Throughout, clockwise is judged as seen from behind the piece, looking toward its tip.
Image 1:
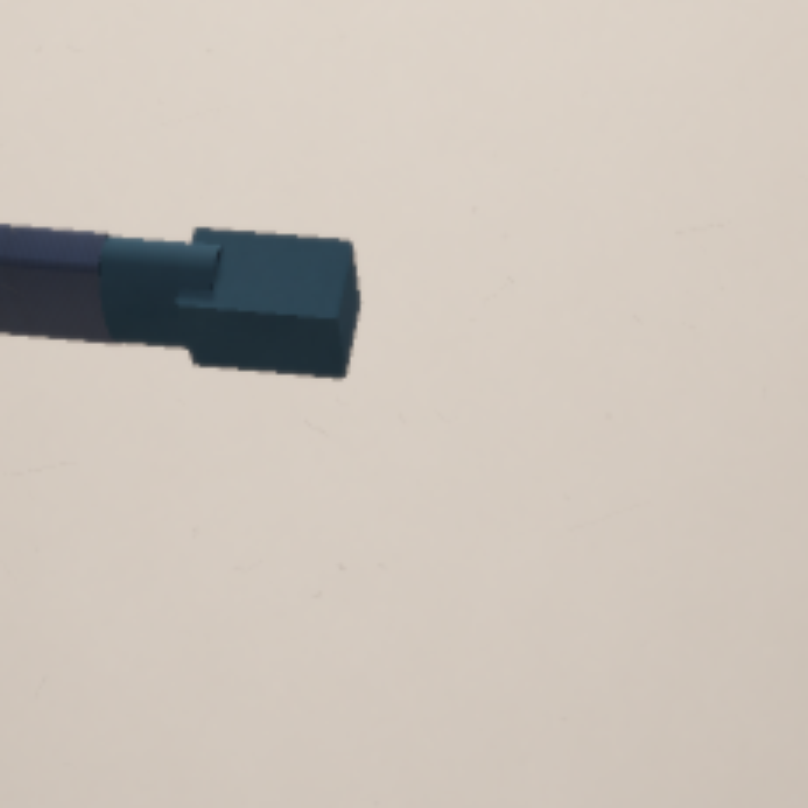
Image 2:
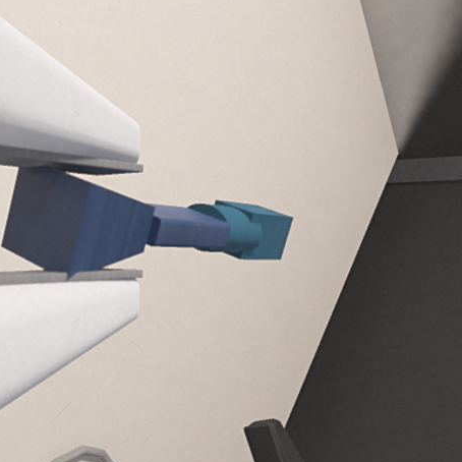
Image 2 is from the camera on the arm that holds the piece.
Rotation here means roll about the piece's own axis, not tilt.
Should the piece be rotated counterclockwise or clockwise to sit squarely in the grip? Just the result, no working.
counterclockwise
